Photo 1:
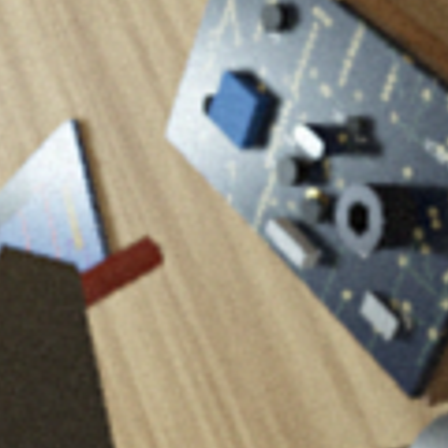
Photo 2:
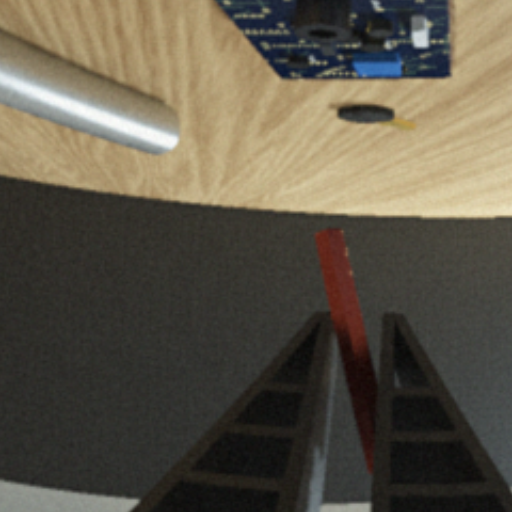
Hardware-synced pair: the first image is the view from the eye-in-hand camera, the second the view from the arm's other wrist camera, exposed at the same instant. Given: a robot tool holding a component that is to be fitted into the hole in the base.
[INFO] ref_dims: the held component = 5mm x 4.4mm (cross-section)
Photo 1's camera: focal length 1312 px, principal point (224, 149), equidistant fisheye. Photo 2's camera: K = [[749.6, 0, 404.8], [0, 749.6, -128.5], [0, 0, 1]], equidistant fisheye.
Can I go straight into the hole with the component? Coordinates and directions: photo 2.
No. Swing the component's rear end 12° to the left and 17° further from the camera, pivoting on its tip. Turn it 4° anticlockwise, as seen from its rear end. Move the component 2.1 mm to the left and 0.9 mm further from the camera. Then push it straight in.
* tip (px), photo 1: (153, 251)
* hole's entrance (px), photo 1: (358, 218)
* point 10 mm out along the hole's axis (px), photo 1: (304, 223)
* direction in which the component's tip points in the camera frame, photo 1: [0.71, -0.37, 0.60]
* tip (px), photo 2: (328, 232)
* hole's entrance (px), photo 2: (322, 33)
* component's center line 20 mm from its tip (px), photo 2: (354, 350)
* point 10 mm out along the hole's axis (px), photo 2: (320, 89)
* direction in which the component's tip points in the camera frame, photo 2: [-0.23, -0.67, 0.71]
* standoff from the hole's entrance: 34.5 mm
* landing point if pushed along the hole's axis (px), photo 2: (334, 32)
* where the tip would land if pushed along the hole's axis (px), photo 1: (355, 233)
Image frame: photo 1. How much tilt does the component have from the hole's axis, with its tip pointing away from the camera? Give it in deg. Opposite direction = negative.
3
